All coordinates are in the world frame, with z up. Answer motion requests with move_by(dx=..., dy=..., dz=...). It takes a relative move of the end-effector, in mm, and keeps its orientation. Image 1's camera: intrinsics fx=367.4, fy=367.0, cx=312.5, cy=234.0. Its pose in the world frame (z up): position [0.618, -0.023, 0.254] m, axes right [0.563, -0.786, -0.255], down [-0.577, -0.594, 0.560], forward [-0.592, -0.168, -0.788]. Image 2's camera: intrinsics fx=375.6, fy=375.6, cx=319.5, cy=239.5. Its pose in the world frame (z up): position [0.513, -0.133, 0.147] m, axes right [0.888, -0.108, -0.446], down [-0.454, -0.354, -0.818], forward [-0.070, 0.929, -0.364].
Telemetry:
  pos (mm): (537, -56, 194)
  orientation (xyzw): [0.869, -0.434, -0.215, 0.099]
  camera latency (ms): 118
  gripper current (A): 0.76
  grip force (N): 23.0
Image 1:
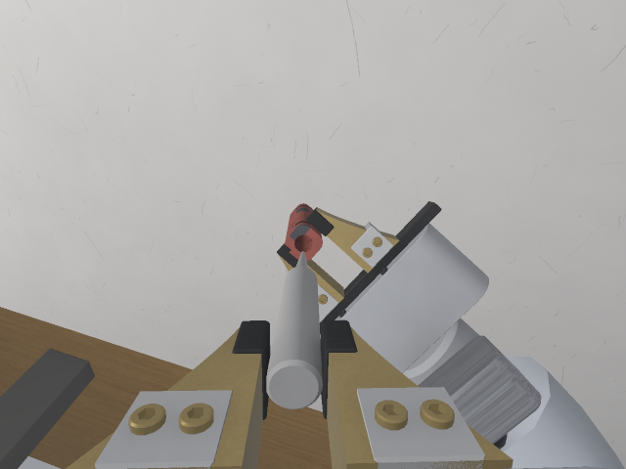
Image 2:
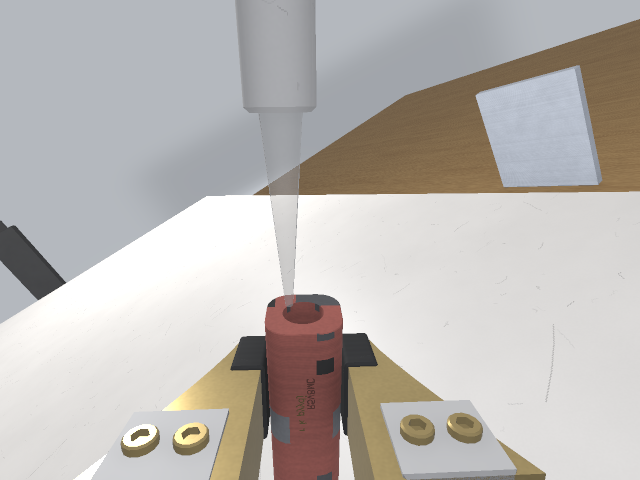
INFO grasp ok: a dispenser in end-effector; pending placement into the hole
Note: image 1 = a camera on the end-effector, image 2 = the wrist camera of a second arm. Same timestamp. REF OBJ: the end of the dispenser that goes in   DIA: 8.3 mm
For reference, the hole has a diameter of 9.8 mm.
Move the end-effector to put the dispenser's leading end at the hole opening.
move_by(dx=1, dy=2, dz=-5)
